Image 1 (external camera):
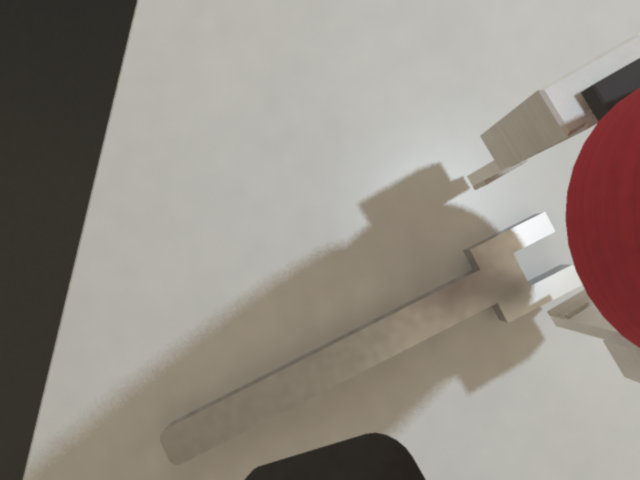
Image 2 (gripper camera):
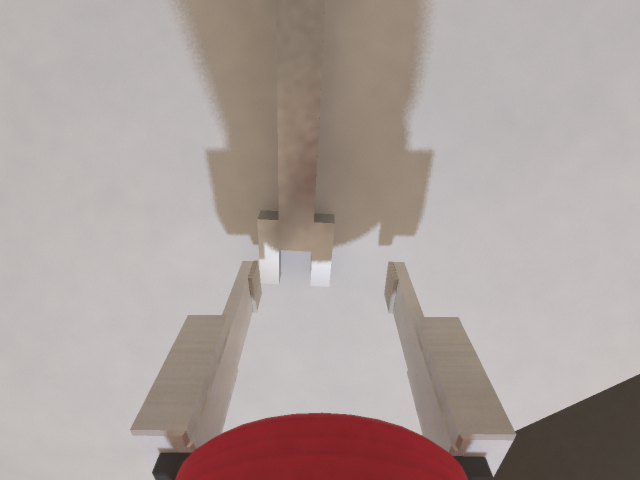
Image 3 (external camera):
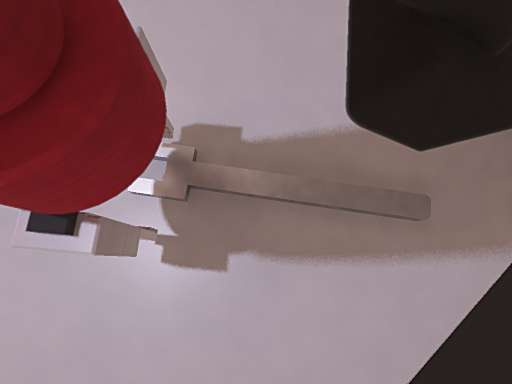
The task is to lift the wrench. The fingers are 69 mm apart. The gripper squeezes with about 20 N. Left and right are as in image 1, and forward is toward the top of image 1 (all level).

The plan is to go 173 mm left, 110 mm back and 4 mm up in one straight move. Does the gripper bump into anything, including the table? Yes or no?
No
